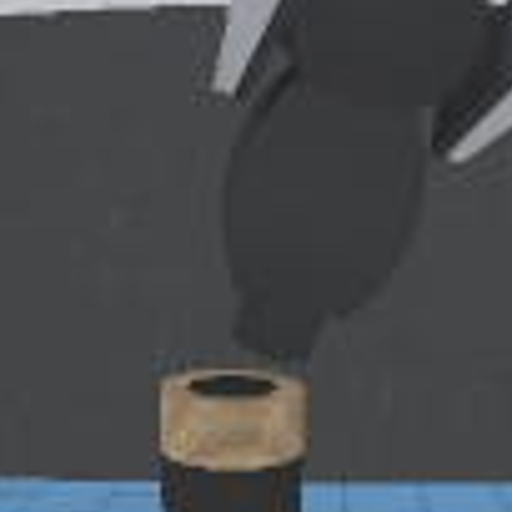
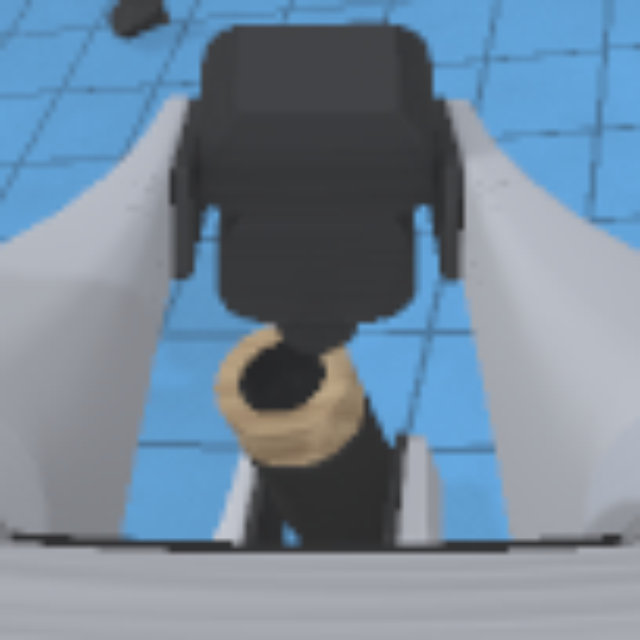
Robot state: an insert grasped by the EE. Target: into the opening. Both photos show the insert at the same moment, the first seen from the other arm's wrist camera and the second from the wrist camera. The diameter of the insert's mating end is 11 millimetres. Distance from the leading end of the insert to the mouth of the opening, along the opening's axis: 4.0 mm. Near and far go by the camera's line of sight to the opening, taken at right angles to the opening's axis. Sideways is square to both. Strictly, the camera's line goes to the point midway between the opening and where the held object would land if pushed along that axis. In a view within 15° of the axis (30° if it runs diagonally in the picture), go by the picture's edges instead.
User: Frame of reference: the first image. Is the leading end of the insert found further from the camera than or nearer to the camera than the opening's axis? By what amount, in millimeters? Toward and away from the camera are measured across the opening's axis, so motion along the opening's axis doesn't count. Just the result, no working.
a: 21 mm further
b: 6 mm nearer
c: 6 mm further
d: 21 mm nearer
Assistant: c
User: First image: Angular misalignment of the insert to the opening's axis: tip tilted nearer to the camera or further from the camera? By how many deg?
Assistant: 9° further
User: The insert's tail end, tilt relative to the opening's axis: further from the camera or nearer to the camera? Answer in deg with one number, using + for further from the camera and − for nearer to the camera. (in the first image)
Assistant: -9
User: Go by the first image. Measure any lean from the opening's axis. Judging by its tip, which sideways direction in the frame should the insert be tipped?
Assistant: Right
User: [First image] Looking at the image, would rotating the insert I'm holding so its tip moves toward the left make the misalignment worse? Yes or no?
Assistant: Yes
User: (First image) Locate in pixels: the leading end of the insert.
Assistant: (270, 344)
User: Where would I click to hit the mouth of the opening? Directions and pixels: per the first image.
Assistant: (232, 386)
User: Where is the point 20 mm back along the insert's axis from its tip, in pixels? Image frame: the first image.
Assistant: (317, 199)
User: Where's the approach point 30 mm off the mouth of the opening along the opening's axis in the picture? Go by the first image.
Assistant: (234, 141)
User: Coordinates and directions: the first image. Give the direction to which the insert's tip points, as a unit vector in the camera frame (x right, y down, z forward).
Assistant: [-0.28, 0.88, 0.38]
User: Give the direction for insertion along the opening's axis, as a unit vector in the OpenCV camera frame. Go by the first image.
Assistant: [-0.01, 0.97, 0.24]
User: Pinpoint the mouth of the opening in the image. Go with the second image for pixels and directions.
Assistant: (281, 376)
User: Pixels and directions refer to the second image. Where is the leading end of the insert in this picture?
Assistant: (316, 317)
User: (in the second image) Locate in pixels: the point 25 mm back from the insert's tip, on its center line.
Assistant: (316, 219)
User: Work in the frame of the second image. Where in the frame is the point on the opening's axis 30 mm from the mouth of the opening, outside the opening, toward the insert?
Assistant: (208, 230)
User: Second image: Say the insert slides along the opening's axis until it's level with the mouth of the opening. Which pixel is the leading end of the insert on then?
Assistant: (324, 335)
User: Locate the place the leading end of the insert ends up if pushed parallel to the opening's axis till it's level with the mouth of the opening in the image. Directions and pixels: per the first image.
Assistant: (270, 374)
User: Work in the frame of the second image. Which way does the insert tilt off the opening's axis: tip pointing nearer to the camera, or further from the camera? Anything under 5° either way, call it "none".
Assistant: Further
